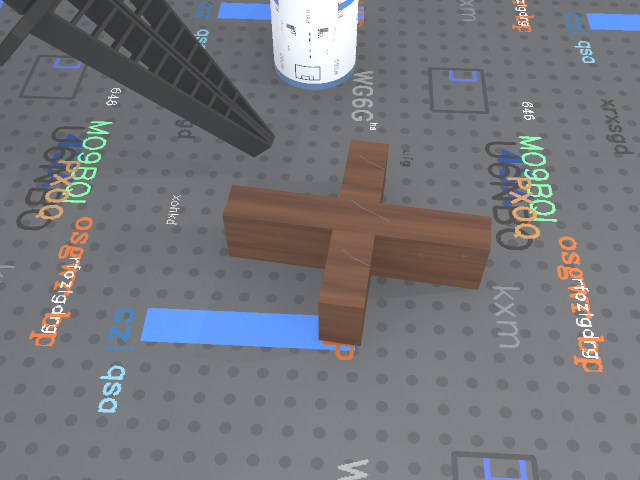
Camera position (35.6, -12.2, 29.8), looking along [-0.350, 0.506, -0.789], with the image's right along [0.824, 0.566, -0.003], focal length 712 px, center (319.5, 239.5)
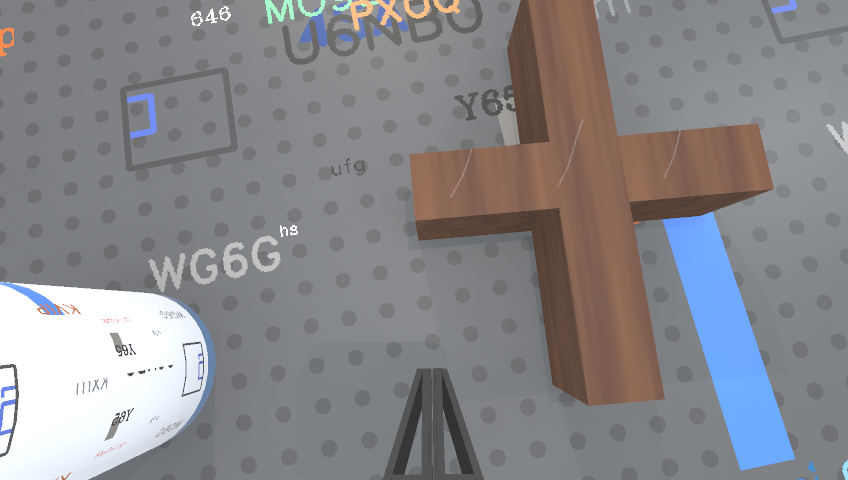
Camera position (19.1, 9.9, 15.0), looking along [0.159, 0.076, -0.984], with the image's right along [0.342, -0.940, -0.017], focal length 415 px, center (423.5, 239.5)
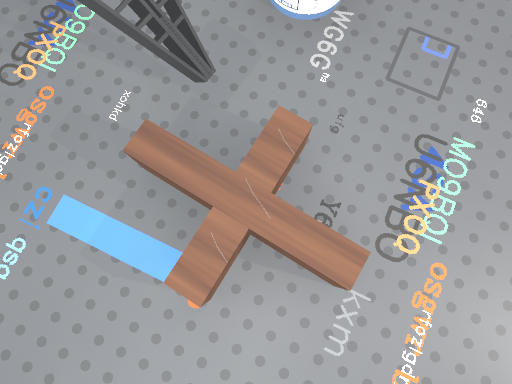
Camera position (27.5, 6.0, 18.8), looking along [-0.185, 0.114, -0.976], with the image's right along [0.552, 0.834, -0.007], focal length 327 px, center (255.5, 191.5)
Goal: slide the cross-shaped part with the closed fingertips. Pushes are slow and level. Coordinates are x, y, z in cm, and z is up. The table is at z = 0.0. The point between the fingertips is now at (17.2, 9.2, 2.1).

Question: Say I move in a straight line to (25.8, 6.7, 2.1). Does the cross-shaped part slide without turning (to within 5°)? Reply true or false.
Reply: true

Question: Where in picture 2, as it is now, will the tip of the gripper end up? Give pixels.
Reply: (594, 150)

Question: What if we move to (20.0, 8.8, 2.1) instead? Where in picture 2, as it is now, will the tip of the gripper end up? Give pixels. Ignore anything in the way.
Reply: (475, 299)

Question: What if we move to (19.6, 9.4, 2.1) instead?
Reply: (454, 305)
